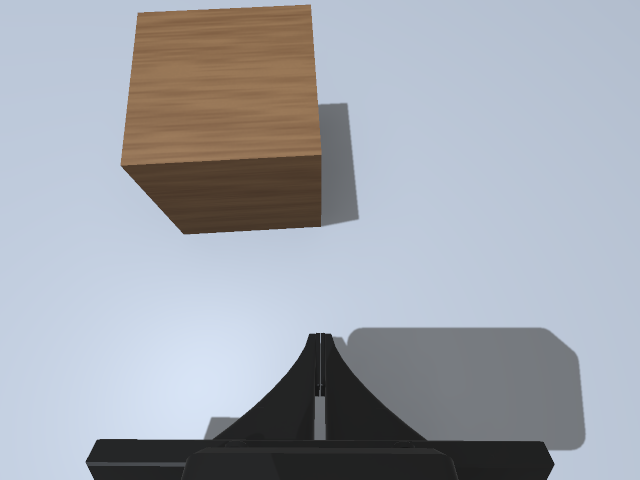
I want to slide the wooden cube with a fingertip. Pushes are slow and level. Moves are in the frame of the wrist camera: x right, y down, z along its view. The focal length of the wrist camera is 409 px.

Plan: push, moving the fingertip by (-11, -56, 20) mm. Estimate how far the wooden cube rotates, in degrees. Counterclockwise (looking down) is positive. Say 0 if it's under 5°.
14

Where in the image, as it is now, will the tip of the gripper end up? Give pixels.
(290, 173)

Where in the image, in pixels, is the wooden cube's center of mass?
(240, 132)

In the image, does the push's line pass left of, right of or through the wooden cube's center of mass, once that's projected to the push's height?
Right of it

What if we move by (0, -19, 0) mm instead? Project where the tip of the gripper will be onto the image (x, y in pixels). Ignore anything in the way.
(320, 278)
